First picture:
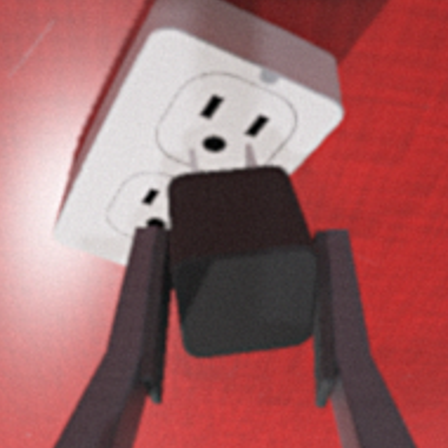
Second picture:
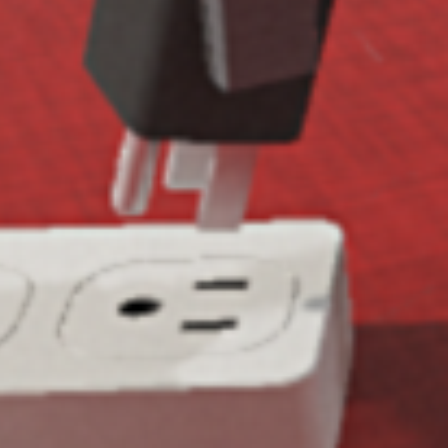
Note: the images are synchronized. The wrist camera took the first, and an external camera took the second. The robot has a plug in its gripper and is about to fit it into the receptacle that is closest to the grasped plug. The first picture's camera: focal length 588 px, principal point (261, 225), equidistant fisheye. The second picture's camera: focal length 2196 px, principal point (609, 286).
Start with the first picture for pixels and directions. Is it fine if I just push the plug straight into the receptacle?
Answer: No. Tilt the plug's rear end 8.1 degrees left and 15.9 degrees away from the camera, pivoting on its tip. Roll it 29.5 degrees clockwise, as seen from its rear end. Then push it straight in.
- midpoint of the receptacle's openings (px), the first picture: (224, 129)
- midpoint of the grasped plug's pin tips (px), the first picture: (221, 175)
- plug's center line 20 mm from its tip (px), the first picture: (231, 227)
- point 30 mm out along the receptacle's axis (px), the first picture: (218, 225)
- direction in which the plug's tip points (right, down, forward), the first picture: [-0.16, -0.61, 0.78]
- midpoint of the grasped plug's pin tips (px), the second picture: (167, 208)
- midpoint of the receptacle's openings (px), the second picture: (180, 305)
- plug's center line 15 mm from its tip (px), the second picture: (188, 114)
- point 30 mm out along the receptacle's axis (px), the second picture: (156, 113)
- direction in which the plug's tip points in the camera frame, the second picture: [-0.28, 0.85, 0.44]
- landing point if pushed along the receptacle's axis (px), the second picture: (179, 305)
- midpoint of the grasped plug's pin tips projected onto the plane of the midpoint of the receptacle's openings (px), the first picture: (224, 129)
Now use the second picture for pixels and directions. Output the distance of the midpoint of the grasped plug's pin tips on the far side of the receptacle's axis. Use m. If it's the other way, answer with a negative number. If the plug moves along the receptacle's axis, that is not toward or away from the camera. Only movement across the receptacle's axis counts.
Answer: +0.0001
